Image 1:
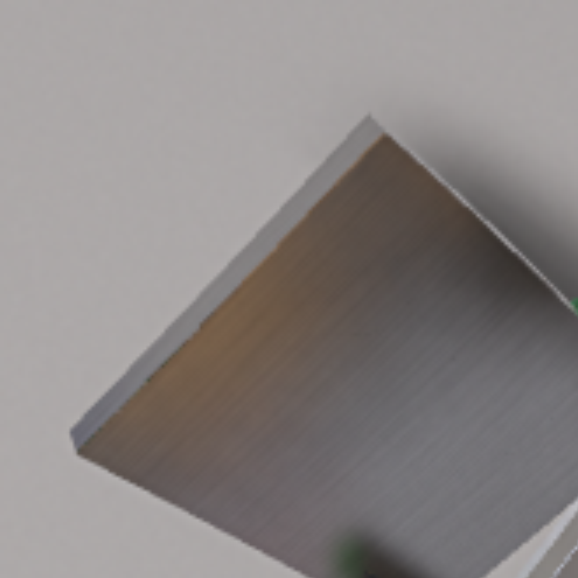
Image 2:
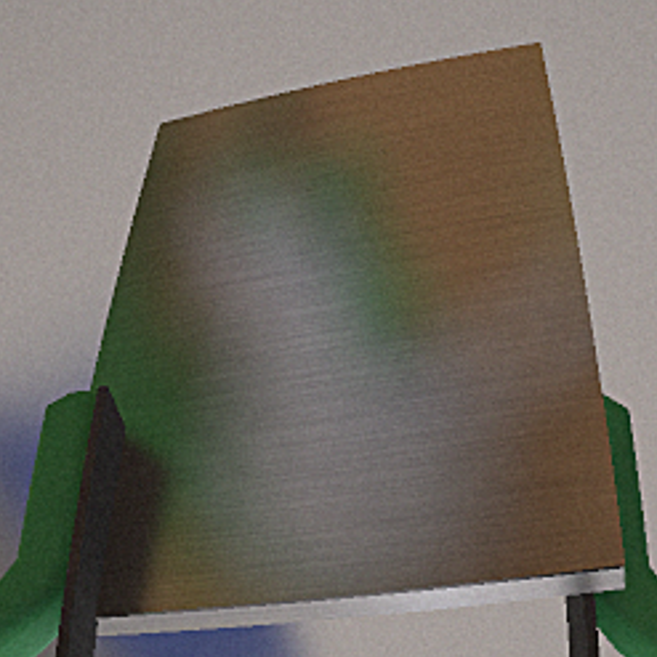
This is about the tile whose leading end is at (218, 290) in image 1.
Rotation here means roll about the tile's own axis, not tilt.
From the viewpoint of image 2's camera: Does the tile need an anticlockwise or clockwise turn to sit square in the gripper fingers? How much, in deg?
15 degrees clockwise
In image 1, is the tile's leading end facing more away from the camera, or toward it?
toward
